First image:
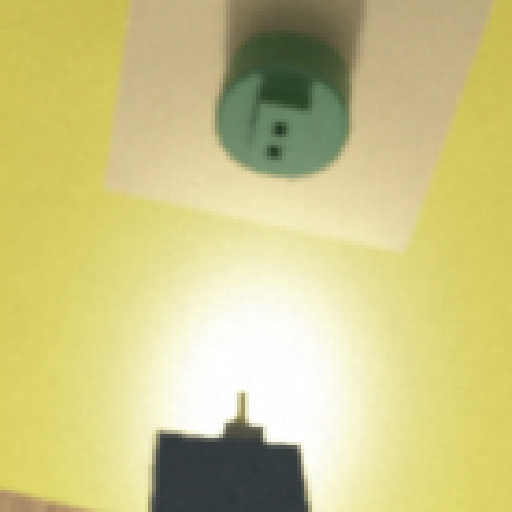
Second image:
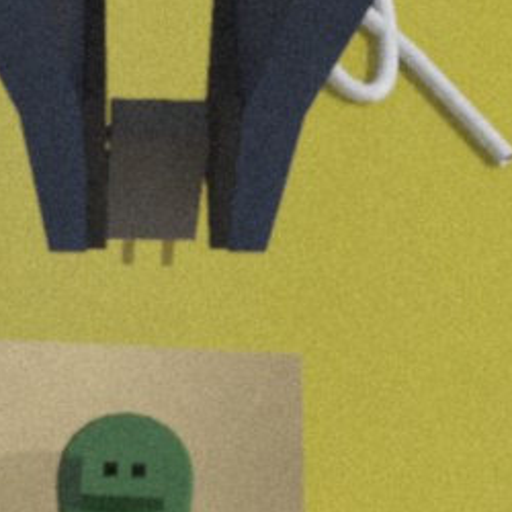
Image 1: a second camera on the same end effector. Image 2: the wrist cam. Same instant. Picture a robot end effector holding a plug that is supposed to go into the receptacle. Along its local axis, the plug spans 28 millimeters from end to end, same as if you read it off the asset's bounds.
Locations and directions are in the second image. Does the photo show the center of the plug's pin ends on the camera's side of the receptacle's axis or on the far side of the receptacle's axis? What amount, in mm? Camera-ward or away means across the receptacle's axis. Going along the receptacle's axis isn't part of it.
0 mm
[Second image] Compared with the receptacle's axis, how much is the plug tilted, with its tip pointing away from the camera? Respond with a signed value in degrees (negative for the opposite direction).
-5
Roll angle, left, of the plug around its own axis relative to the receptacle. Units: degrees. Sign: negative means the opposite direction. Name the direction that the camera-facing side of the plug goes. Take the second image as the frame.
-3
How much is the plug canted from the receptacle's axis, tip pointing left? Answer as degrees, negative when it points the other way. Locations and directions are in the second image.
+2
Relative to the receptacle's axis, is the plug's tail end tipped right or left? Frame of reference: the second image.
Right
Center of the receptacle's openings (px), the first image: (277, 140)
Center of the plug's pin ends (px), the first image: (239, 404)
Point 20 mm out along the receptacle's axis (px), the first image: (270, 191)
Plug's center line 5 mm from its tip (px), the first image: (239, 430)
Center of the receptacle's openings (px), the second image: (123, 469)
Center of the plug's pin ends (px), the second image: (146, 260)
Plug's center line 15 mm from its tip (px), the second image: (153, 189)
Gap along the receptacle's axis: 76 mm
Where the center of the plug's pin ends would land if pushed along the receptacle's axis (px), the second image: (140, 471)
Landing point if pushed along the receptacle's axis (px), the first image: (273, 153)
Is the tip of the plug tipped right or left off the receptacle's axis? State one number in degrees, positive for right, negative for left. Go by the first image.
-5
